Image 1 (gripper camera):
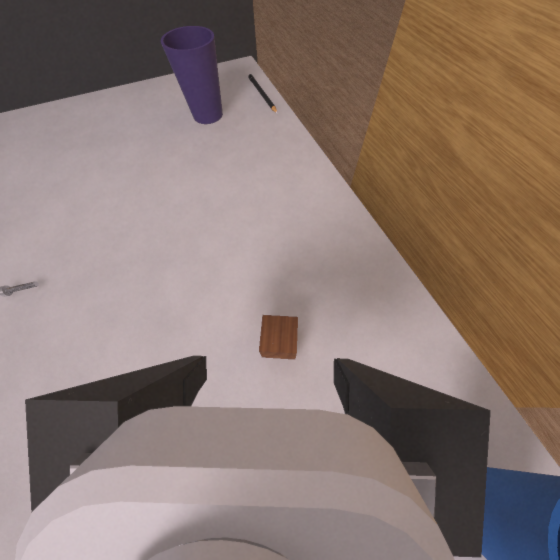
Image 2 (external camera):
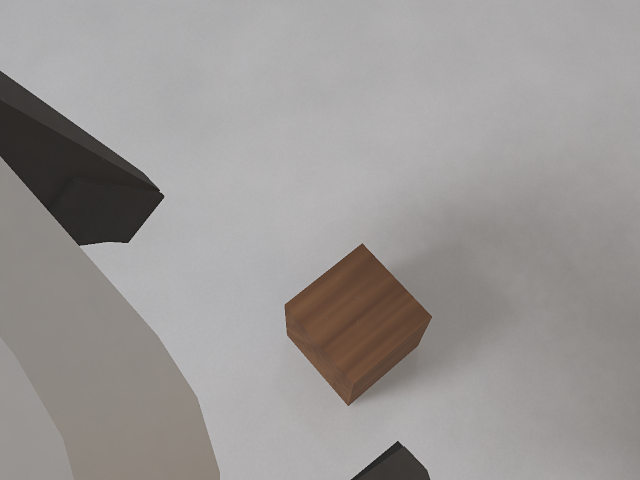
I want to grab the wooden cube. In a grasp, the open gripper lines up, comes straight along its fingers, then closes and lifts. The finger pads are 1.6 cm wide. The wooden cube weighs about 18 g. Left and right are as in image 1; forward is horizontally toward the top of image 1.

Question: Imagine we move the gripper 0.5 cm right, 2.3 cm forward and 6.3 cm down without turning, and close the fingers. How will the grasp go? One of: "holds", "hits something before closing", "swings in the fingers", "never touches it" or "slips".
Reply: holds

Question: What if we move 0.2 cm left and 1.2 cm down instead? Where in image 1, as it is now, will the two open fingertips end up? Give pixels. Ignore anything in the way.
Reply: [209, 370] and [327, 372]

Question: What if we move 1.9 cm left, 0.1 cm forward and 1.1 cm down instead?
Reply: [183, 368] and [301, 370]

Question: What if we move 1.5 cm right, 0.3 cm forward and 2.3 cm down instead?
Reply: [236, 368] and [348, 370]

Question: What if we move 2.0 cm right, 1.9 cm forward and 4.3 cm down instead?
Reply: [249, 350] and [347, 352]

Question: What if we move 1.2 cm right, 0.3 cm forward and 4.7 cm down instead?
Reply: [237, 371] and [337, 373]

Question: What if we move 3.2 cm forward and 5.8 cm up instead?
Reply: [182, 282] and [347, 284]

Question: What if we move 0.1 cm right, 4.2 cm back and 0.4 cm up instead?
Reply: [196, 447] and [343, 452]

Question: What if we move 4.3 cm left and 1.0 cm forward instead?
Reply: [144, 352] and [266, 354]
